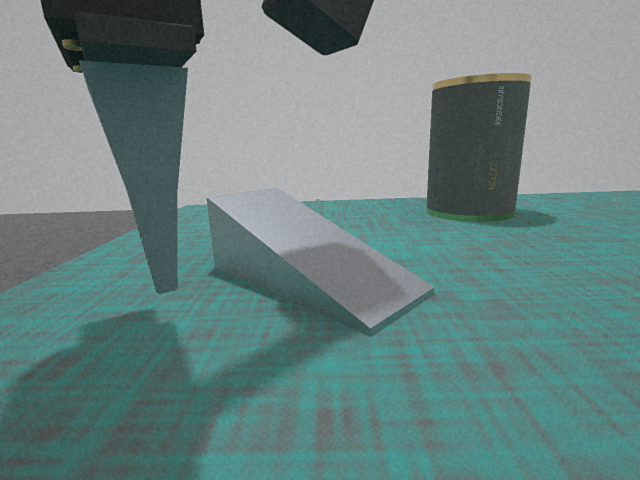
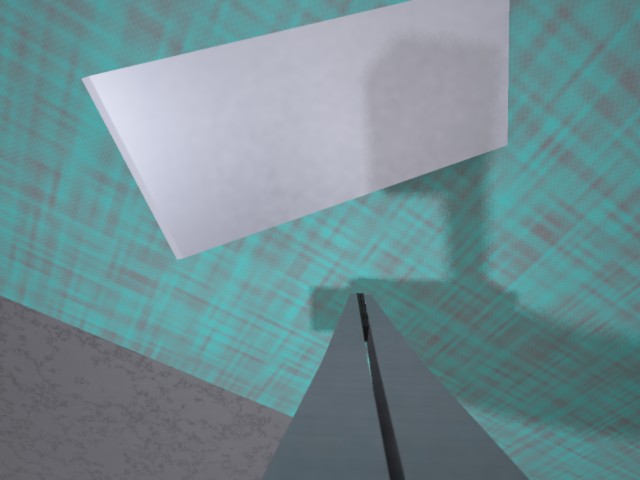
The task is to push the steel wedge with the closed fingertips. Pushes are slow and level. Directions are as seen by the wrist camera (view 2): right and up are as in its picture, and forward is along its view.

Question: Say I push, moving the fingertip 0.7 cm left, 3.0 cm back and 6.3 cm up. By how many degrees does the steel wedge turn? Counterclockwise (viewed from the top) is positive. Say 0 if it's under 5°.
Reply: 30

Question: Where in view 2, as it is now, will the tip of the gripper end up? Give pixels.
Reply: (350, 112)

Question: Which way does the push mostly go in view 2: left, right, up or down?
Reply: up

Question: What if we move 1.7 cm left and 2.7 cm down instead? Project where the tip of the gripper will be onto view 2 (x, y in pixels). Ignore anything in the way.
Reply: (317, 367)

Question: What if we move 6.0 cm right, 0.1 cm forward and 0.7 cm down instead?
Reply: (505, 316)

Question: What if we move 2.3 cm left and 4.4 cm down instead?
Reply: (302, 408)
